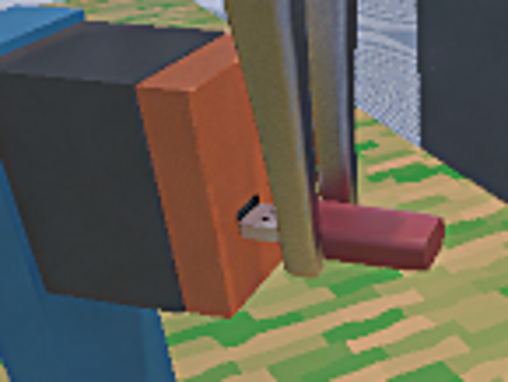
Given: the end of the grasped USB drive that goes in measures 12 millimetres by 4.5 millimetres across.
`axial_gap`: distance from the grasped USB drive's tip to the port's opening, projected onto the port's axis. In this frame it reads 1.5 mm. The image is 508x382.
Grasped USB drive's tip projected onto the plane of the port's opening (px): (245, 219)
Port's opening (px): (248, 211)
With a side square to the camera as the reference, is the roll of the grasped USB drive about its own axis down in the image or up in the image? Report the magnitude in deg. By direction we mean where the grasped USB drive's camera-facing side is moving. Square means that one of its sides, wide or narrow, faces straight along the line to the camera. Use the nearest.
Can't tell exactly from this view: somewhere between 13° down and 49° down. I'd look again from closer, or from another side.
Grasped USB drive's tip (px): (250, 220)
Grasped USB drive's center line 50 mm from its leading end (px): (432, 243)
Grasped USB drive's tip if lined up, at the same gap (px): (253, 212)
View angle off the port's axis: 63°
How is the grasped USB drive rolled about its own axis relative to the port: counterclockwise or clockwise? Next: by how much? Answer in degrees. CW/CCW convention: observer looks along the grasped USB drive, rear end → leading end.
Can't tell exactly from this view: somewhere between 27° clockwise and 9° counterclockwise. A closer look or another angle would help.
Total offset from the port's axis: 2.6 mm
